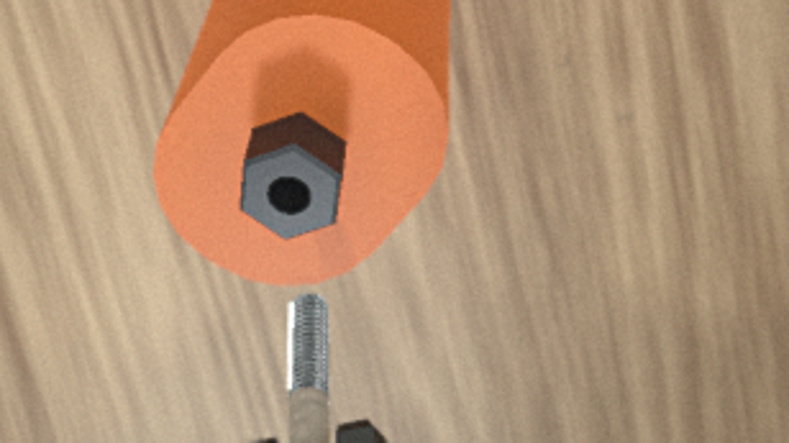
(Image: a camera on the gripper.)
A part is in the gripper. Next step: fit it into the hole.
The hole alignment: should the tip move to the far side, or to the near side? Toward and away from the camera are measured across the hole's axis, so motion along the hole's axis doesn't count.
Near side
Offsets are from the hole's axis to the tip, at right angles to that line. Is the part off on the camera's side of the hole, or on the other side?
the other side
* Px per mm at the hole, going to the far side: 9.9
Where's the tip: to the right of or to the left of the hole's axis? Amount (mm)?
Right, 3.2 mm
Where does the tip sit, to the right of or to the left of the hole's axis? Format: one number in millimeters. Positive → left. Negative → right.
-3.2
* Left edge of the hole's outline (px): (267, 191)
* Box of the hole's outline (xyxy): [267, 176, 311, 214]
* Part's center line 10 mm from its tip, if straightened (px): (293, 405)
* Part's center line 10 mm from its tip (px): (309, 417)
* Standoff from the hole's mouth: 10.5 mm
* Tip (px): (309, 305)
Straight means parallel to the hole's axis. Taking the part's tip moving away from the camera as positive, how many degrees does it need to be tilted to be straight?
5.3°
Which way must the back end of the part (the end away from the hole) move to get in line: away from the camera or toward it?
Toward it
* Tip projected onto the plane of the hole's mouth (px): (322, 219)
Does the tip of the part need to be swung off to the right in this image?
Yes.
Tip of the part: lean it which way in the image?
Right
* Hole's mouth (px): (289, 195)
